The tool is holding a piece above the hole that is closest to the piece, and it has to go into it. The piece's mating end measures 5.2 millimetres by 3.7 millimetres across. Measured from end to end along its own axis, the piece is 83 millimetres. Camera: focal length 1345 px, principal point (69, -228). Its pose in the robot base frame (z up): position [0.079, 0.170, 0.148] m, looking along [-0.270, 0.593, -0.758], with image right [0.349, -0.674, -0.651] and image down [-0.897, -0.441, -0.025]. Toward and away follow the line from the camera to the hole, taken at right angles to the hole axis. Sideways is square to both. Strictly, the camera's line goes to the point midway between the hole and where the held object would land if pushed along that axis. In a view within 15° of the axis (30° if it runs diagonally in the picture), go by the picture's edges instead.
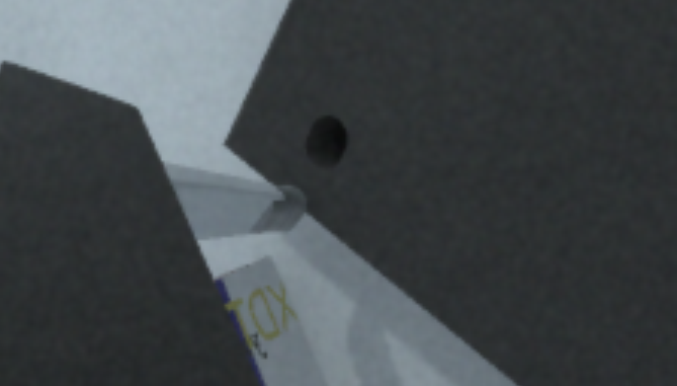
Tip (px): (286, 209)
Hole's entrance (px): (326, 142)
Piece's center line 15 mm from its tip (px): (228, 207)
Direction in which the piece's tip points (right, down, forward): [0.52, 0.28, 0.81]
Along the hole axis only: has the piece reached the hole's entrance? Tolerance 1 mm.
Yes
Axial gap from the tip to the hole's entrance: 0.0009 m
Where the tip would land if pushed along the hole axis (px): (291, 207)
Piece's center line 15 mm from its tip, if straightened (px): (207, 243)
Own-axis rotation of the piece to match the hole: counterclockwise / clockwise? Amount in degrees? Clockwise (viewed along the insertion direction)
5.8° counterclockwise
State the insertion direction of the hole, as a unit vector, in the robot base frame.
[0.00, 0.00, -1.00]
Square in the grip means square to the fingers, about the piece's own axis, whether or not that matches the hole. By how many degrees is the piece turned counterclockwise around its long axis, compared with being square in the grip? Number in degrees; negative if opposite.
-4.3
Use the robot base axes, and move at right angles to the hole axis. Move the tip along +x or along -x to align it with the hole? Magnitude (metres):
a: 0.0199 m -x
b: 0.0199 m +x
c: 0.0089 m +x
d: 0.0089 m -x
c
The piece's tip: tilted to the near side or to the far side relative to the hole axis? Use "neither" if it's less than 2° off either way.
Far side
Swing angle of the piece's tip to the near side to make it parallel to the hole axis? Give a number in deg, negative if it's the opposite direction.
13.9
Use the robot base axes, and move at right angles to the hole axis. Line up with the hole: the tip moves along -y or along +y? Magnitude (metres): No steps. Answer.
0.0004 m -y
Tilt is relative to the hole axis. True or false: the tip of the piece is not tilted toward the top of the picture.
True
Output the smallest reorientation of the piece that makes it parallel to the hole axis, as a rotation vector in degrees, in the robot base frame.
[-1, -17, 0]
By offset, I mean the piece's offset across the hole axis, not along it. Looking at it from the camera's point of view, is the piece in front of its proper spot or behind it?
behind
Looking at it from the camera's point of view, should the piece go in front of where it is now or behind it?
front
